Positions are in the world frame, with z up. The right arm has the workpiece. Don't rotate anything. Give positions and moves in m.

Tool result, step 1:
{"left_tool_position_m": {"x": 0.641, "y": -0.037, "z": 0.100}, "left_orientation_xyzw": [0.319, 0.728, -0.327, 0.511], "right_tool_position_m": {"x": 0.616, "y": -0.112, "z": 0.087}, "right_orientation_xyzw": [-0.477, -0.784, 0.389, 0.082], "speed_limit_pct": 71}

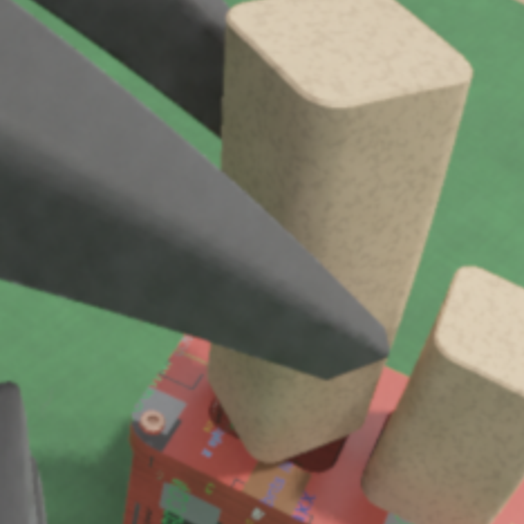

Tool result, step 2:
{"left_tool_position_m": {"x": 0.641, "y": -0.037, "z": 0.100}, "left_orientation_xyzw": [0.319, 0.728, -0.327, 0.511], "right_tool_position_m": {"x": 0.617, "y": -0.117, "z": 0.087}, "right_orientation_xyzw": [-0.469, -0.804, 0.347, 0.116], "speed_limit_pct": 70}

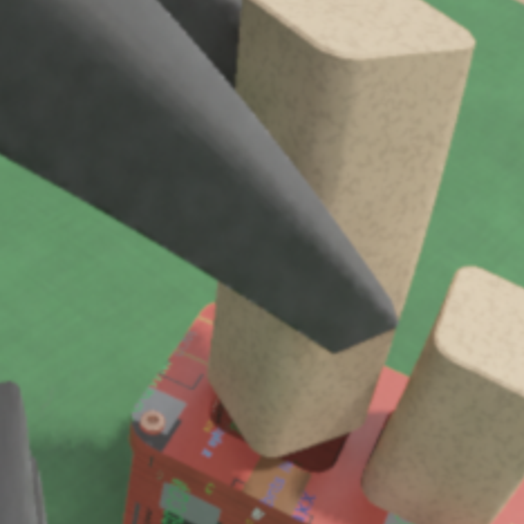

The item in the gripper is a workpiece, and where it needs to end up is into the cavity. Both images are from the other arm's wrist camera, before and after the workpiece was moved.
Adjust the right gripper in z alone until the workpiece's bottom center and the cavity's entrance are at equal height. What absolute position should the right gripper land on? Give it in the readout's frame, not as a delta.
{"x": 0.617, "y": -0.117, "z": 0.083}
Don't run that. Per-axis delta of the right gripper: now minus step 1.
{"x": 0.001, "y": -0.005, "z": 0.000}
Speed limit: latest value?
70%
